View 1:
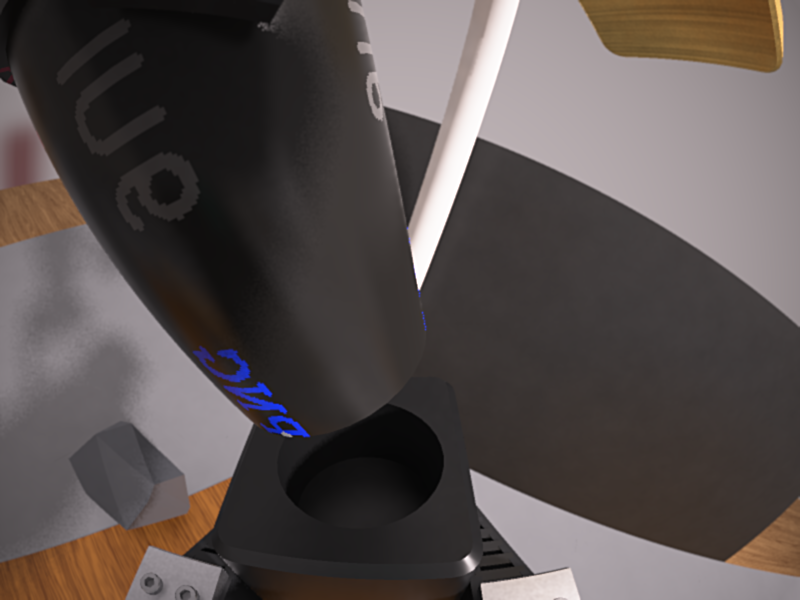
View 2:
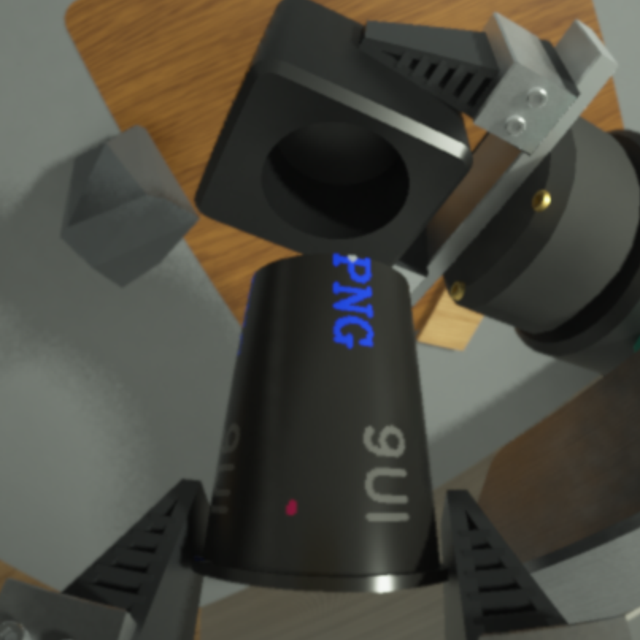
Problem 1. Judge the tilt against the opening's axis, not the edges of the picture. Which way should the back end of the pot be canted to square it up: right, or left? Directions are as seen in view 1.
It should be canted right.

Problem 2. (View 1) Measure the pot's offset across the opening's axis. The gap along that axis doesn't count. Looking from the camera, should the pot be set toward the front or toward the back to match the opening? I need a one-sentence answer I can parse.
It should be set toward the back.

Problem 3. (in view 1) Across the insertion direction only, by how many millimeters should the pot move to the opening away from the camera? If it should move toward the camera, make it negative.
+1.4 mm

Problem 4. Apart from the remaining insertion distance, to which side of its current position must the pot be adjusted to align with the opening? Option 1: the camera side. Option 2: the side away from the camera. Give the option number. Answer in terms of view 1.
2

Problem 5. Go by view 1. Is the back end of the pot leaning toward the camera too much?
Yes

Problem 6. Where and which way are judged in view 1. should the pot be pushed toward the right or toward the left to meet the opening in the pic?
toward the right

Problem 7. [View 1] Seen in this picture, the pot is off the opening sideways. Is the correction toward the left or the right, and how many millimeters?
Toward the right, 3.4 mm

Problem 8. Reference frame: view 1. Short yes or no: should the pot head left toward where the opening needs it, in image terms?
No
